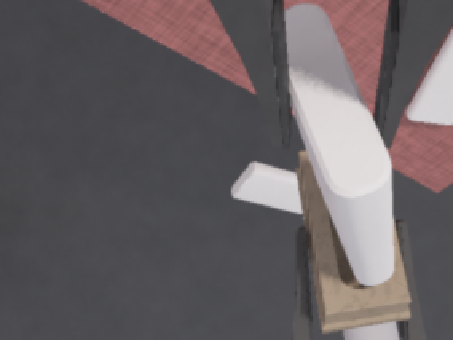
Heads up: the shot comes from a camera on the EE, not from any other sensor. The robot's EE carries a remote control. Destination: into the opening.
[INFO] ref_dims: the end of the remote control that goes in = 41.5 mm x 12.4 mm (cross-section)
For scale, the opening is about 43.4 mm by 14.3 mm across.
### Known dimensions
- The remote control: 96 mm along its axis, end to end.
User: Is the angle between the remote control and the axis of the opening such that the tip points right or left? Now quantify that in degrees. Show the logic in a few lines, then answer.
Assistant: Tip at [354, 222]
50 mm back along its center line: [343, 171]
If it were straight, that would be at [362, 157]
The difference has a component of 17.0 px left
At about 4.05 px/mm, that's 17.0 / 4.05 = 4.2 mm
Its tail end leans asin(4.2 / 50) = 5° that way, so its tip points right
Answer: 5 degrees right
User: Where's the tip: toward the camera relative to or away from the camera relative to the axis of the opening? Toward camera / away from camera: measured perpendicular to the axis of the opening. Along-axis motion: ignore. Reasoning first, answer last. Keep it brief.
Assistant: Tip at [354, 222], opening at [352, 222]
Gap along the axis ≈ 7.9 mm
Pushed straight in, it lands at [354, 230]
Its miss has a component of 6.9 px toward the camera
Scale that way ≈ 2.96 px/mm
Offset = 6.9 / 2.96 = 2.3 mm
Answer: Toward
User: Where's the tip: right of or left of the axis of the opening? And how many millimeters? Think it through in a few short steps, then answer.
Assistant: Tip at [354, 222], opening at [352, 222]
Gap along the axis ≈ 7.9 mm
Pushed straight in, it lands at [354, 230]
Its miss has a component of 2.4 px right
Scale that way ≈ 3.12 px/mm
Offset = 2.4 / 3.12 = 0.8 mm
Answer: 0.8 mm right
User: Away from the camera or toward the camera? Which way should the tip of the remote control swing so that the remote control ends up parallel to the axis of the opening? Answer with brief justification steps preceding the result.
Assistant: If it were straight, the remote control would be seen about 19° from end-on
It's seen about 15° from end-on
Its tail end leans 19 - 15 = 4° toward the camera, so its tip points away from the camera
Answer: Toward
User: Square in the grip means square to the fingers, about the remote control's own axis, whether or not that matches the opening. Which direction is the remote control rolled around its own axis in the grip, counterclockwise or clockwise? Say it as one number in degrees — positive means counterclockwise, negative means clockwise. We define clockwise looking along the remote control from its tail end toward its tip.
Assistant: +23
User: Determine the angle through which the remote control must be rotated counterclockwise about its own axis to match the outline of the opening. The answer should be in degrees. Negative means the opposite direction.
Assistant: -11
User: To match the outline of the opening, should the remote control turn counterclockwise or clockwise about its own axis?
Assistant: Clockwise
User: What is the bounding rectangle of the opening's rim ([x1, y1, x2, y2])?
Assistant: [323, 161, 383, 288]
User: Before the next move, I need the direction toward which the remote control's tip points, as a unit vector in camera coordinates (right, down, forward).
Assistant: [0.11, 0.30, 0.95]
